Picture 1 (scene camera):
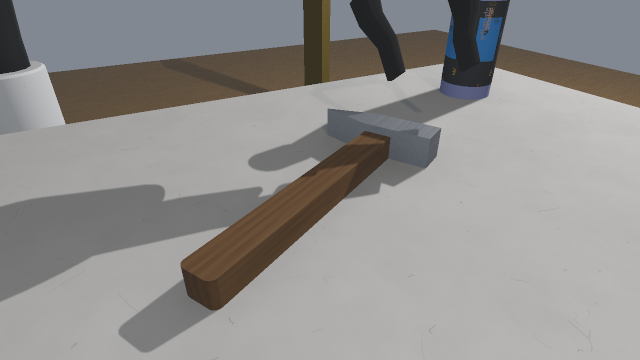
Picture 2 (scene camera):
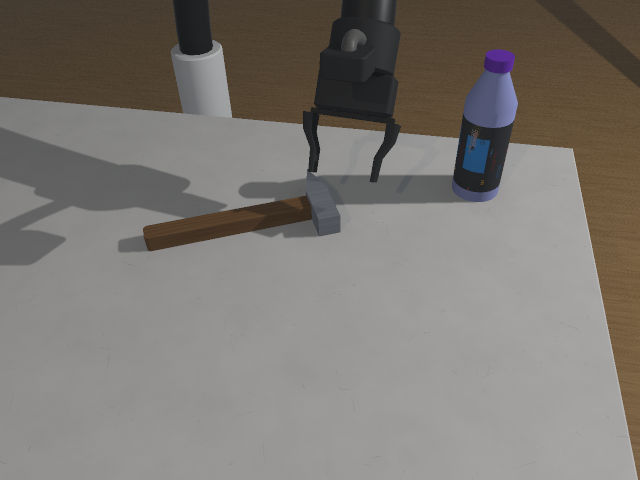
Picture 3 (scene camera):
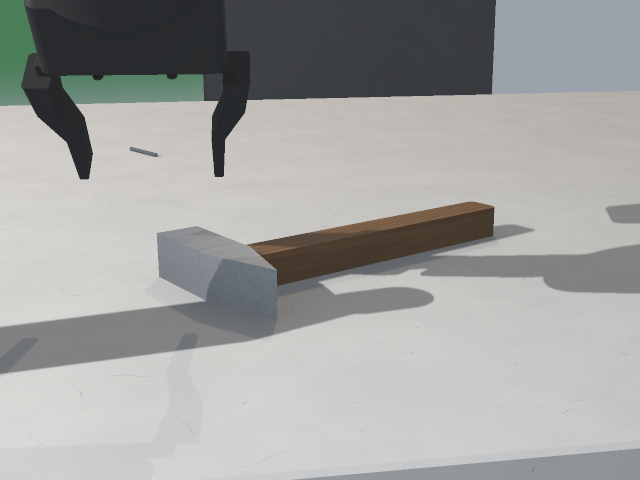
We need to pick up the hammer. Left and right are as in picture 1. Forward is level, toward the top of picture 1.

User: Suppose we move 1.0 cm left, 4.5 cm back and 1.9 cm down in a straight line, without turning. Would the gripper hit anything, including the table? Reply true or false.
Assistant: false
